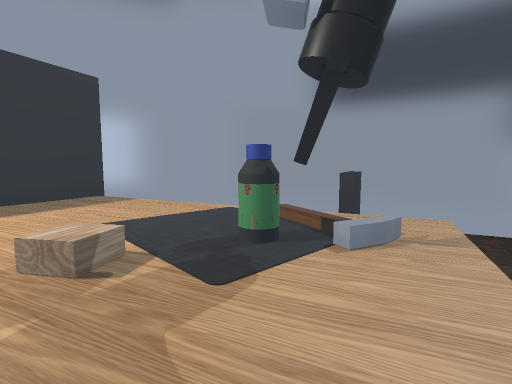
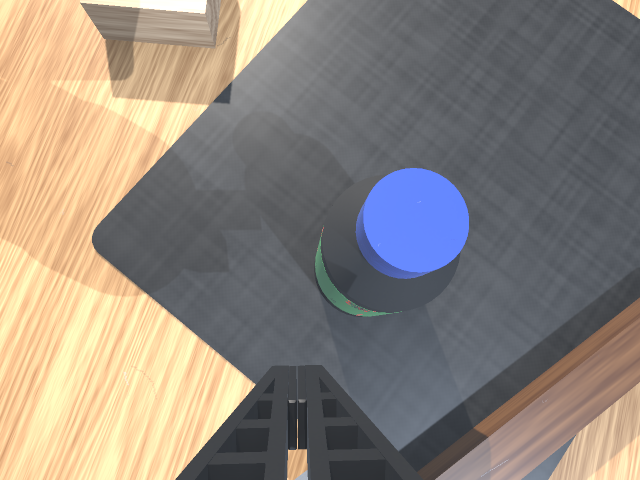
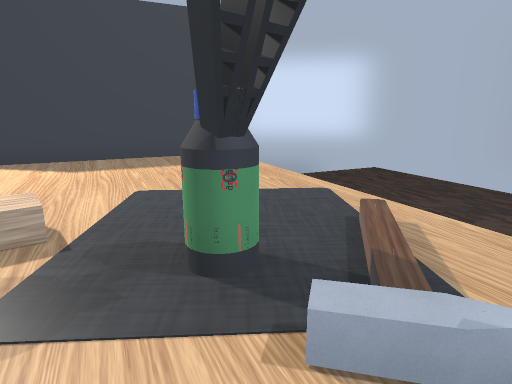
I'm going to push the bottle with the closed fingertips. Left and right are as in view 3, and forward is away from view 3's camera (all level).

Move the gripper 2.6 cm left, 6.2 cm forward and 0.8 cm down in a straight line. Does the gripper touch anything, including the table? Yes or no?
Yes
